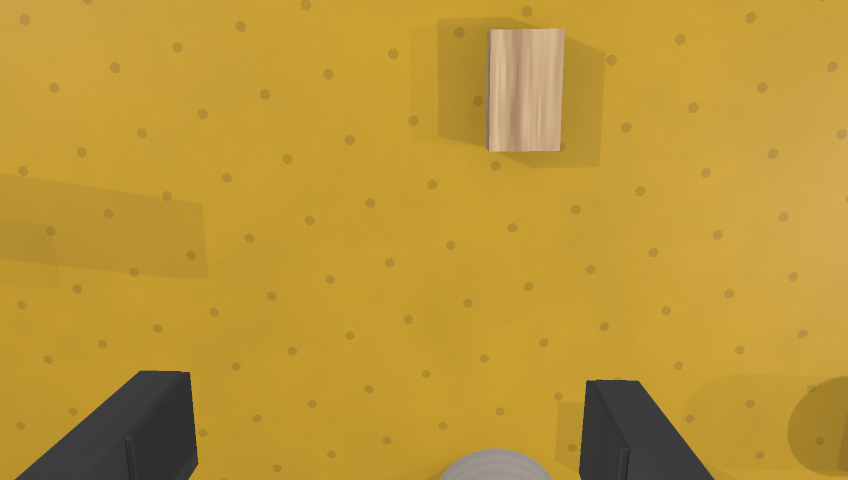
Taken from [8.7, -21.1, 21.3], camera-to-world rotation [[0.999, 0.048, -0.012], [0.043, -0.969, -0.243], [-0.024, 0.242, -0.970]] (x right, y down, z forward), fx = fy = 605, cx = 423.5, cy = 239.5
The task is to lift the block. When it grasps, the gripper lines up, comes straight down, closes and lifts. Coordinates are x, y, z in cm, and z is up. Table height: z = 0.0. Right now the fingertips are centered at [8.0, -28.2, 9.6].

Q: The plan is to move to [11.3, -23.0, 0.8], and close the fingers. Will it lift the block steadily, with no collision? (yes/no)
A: yes

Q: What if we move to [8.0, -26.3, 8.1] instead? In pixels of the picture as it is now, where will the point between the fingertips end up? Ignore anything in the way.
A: [395, 313]
